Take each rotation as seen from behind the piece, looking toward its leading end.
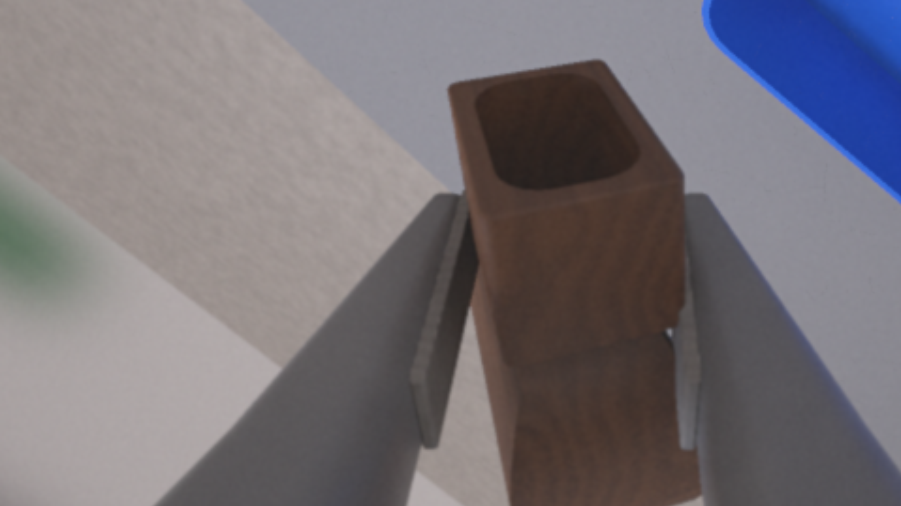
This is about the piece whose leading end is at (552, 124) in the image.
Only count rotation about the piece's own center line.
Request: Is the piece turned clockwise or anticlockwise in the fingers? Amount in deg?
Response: 16 deg clockwise
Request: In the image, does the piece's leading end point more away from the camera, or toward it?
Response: toward
